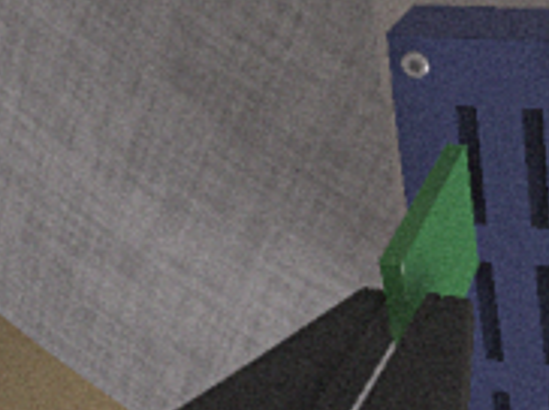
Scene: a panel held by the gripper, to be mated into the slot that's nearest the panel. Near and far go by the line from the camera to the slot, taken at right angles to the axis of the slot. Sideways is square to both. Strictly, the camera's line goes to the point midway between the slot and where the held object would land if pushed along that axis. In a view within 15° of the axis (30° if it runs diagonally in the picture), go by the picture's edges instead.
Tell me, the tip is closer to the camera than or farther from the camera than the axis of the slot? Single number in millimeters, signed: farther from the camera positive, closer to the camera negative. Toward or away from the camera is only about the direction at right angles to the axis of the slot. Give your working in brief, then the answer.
Tip at [462, 204], slot at [471, 167]
Gap along the axis ≈ 8.9 mm
Pushed straight in, it lands at [473, 182]
Its miss has a component of 12.6 px farther from the camera
Scale that way ≈ 4.4 px/mm
Offset = 12.6 / 4.4 = 2.9 mm
So: +2.9
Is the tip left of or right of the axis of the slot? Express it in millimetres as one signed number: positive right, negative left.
+1.6
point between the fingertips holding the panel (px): [418, 304]
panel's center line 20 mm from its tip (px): [434, 263]
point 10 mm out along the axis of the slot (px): [458, 192]
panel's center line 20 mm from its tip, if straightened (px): [434, 262]
